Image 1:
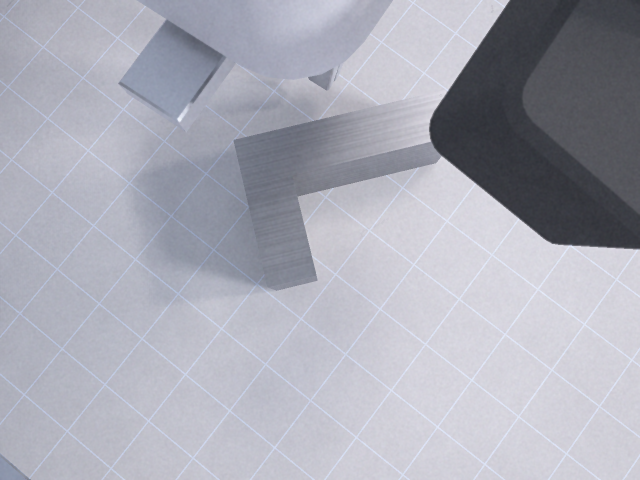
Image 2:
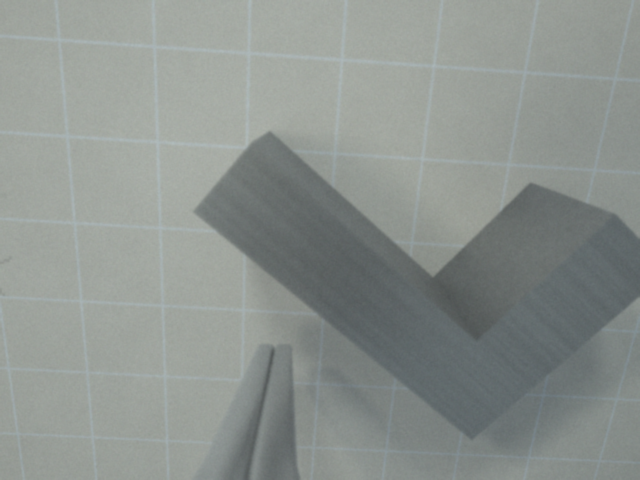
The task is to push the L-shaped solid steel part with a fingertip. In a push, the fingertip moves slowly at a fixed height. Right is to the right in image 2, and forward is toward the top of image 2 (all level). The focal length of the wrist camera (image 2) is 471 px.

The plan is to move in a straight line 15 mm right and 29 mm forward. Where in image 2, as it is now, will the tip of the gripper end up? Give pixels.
[341, 237]

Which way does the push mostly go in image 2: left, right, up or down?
up

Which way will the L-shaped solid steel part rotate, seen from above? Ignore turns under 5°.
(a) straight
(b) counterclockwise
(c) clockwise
c

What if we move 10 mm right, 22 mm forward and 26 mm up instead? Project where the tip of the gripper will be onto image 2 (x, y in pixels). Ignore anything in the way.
[317, 320]
